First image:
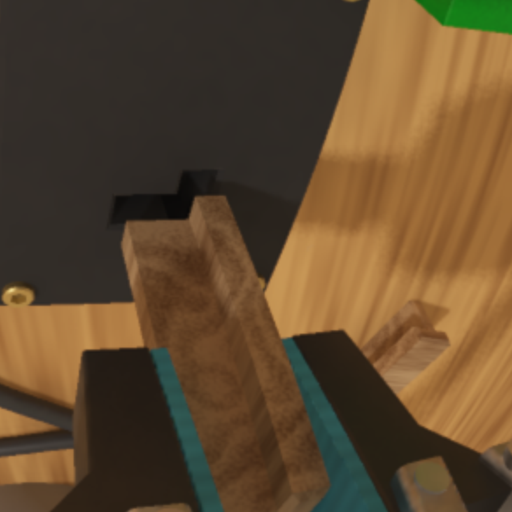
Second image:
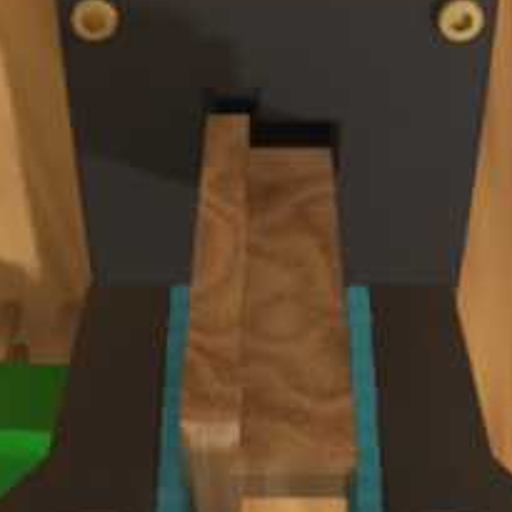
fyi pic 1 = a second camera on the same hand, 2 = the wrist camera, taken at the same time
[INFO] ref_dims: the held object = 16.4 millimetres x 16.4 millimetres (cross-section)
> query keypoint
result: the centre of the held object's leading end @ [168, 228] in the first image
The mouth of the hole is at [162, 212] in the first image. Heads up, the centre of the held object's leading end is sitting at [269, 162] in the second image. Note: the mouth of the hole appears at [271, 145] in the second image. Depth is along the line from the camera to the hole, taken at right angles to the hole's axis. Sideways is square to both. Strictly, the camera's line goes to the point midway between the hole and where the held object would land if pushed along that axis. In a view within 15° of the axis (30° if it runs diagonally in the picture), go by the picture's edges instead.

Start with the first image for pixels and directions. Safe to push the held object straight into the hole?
Yes. It's lined up and straight, so guide it straight in.
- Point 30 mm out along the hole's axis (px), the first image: [202, 348]
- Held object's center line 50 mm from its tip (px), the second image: [269, 443]
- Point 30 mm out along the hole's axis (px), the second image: [271, 284]
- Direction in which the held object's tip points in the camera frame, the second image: [0.00, -0.62, 0.79]
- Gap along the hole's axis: 4.1 mm
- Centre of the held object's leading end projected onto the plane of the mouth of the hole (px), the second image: [269, 145]
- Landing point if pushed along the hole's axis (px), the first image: [163, 212]
